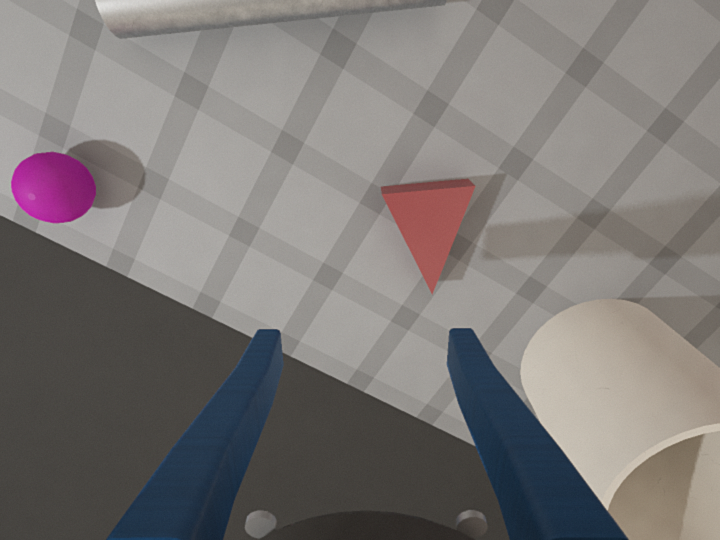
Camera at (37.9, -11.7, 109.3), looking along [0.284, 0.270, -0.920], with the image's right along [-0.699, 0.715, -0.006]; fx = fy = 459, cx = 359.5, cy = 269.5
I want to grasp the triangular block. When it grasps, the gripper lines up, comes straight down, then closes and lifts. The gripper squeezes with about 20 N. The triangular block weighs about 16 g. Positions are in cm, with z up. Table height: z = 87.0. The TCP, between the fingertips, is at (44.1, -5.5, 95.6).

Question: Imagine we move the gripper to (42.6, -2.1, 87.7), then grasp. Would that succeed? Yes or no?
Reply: Yes

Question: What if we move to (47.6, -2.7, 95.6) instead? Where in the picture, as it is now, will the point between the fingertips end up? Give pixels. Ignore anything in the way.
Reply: (353, 446)

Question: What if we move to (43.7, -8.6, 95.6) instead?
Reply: (307, 284)
